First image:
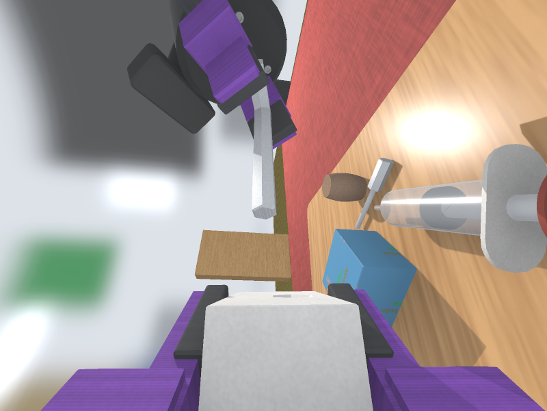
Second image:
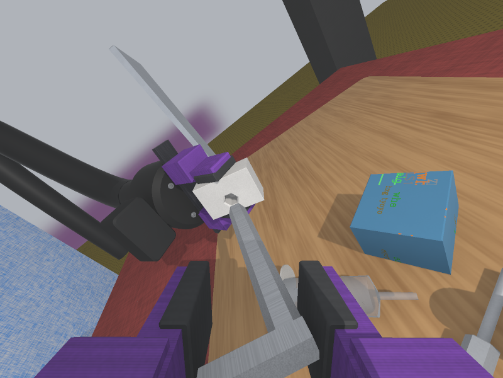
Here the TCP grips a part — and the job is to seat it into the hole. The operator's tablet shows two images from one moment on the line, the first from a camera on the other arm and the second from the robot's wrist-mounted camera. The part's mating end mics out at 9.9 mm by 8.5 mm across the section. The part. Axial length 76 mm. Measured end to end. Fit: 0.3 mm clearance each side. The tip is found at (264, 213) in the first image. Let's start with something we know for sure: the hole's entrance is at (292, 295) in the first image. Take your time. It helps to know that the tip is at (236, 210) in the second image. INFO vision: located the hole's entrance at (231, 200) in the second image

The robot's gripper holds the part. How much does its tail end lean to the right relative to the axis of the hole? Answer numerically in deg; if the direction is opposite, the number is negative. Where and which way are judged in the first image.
-1.2

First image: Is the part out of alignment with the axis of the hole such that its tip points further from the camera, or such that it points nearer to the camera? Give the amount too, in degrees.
Nearer, 17.8 degrees

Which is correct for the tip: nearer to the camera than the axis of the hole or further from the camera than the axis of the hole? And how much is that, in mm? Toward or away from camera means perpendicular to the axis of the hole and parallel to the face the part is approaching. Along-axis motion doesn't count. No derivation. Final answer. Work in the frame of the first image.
Further, 11 mm

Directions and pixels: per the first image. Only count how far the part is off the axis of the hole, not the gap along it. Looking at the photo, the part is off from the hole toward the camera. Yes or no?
No

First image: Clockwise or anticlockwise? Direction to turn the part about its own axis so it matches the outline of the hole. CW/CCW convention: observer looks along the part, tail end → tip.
Anticlockwise
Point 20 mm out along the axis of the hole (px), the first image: (289, 226)
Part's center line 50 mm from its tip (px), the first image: (263, 132)
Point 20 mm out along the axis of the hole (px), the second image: (228, 218)
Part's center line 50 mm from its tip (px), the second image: (265, 278)
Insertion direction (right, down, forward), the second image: [0.04, -0.51, 0.86]
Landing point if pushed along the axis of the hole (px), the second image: (239, 185)
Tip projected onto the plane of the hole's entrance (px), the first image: (265, 293)
